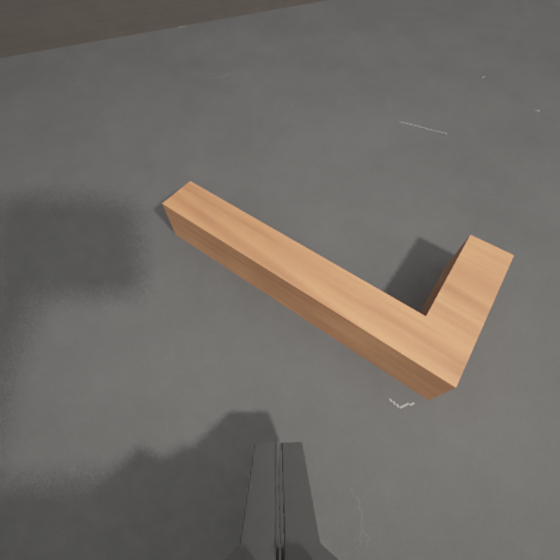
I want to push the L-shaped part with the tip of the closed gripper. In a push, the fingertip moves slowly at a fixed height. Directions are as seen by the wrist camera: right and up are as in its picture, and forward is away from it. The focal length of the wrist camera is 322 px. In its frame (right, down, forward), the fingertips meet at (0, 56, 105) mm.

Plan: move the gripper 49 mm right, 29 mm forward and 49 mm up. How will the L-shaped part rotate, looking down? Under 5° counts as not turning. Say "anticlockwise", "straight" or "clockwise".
anticlockwise

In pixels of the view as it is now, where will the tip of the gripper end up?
(395, 298)

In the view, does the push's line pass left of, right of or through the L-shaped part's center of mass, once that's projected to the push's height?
Right of it

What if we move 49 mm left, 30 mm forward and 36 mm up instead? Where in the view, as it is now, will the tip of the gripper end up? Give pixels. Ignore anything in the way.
(162, 329)
